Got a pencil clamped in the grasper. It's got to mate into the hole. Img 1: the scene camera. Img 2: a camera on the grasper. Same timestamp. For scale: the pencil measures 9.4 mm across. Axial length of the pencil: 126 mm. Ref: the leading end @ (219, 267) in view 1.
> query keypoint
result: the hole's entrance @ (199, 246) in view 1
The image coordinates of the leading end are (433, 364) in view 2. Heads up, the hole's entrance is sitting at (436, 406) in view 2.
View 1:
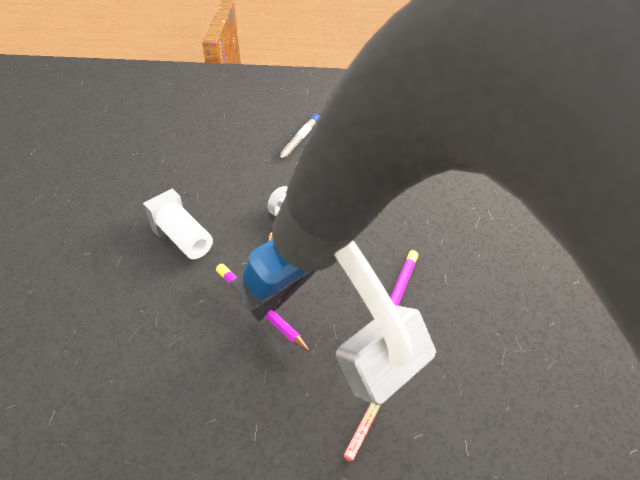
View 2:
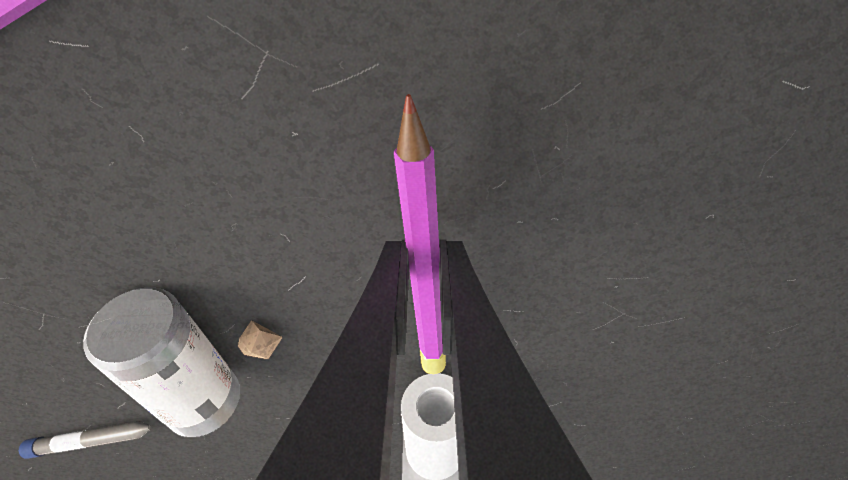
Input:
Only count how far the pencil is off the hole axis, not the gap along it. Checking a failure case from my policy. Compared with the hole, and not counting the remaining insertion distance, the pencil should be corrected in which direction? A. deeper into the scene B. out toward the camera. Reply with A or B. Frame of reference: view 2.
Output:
B
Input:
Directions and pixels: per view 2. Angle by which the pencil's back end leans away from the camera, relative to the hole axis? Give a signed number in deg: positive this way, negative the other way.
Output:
0.6
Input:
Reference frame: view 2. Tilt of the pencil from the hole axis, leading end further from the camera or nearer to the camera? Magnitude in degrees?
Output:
Nearer, 0.6 degrees
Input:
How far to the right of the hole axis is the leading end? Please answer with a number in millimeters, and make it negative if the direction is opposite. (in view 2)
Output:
-1.0
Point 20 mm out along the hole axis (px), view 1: (210, 257)
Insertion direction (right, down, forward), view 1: [-0.66, -0.55, 0.50]
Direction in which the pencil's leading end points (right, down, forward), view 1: [-0.70, -0.54, 0.48]
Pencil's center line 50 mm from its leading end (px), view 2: (427, 293)
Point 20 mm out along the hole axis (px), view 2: (436, 387)
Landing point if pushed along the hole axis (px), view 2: (433, 396)
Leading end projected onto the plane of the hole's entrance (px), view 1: (200, 248)
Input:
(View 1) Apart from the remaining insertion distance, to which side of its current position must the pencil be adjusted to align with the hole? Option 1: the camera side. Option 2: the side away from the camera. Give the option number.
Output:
1
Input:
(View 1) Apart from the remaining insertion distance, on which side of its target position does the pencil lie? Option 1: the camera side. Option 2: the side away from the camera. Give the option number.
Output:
2
